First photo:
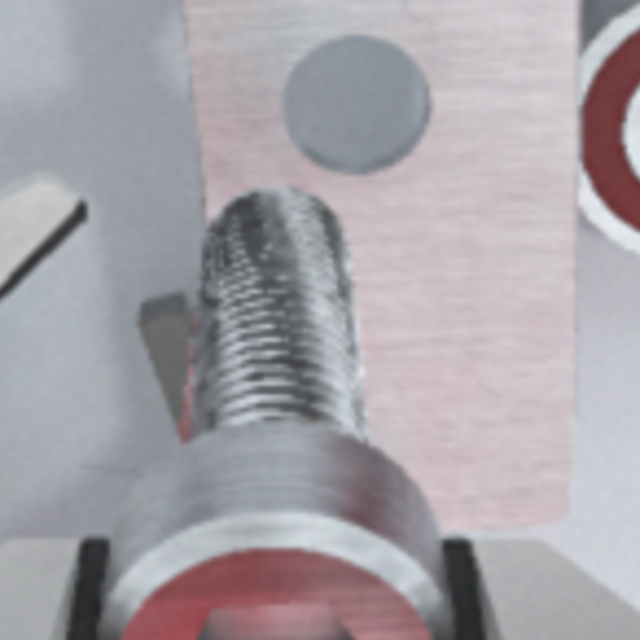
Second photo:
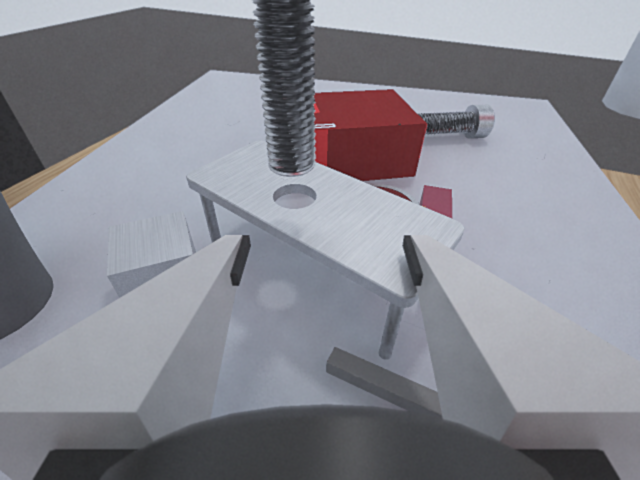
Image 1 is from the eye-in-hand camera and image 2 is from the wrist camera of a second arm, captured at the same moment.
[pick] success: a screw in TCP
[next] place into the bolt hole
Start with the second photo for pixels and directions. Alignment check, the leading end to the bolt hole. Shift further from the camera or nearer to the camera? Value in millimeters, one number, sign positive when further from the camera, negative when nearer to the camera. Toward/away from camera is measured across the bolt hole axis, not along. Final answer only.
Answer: 13.3
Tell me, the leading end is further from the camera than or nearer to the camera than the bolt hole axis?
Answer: nearer
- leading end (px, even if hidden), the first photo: (275, 250)
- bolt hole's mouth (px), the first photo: (356, 106)
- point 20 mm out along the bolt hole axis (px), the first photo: (365, 165)
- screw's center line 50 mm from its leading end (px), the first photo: (276, 501)
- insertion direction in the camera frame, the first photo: [0.00, -0.58, 0.82]
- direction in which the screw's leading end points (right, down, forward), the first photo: [0.00, -0.57, 0.82]
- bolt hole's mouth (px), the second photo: (294, 195)
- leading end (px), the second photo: (291, 165)
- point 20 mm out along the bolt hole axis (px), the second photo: (292, 150)
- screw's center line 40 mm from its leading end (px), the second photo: (284, 27)
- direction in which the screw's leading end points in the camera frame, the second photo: [-0.02, 0.75, 0.66]
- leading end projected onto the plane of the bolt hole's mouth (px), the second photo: (294, 216)
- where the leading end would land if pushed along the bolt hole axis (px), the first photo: (275, 179)
